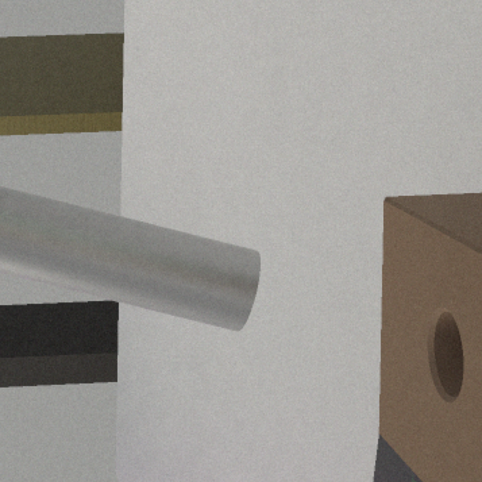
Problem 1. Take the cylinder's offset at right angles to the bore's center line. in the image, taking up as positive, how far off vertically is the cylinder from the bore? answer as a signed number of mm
+8 mm
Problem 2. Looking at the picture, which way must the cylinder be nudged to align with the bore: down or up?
Down
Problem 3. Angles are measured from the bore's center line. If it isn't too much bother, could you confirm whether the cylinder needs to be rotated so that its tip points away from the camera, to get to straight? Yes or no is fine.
No
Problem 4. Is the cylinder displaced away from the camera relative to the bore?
No
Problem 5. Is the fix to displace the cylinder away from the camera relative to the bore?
Yes
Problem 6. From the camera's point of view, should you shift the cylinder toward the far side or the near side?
The far side
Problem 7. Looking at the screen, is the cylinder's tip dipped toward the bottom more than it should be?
Yes
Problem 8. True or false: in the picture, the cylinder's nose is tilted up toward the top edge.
False
